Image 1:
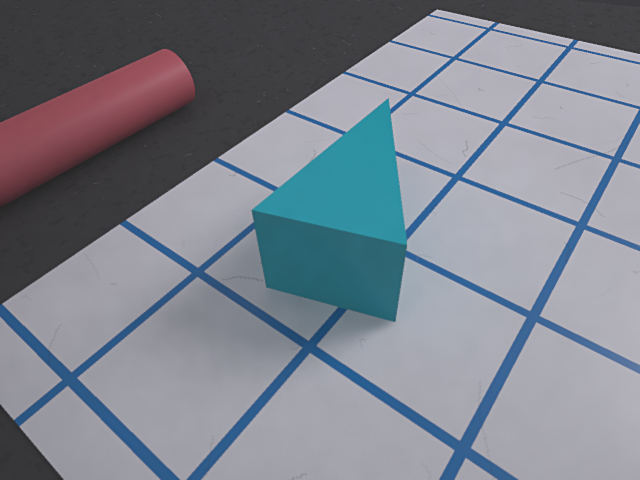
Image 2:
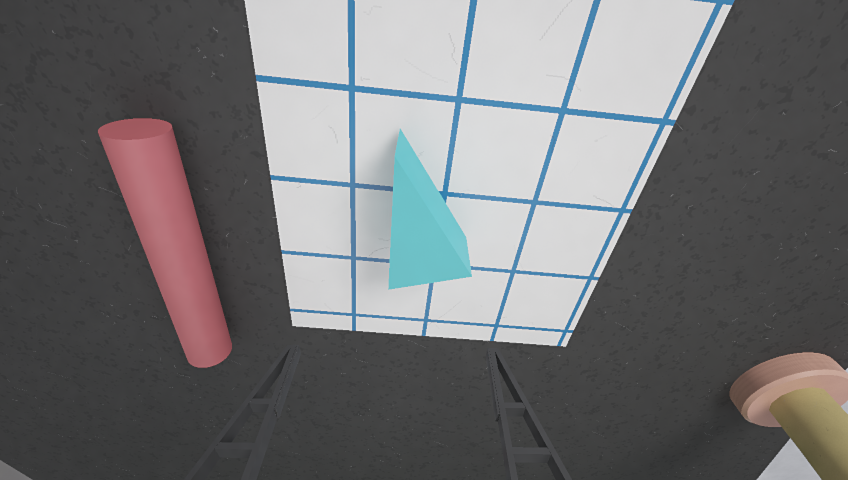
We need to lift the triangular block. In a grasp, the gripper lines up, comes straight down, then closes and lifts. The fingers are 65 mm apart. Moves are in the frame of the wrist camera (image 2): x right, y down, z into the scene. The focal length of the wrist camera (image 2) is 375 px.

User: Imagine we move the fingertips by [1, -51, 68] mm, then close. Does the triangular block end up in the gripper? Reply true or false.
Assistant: false
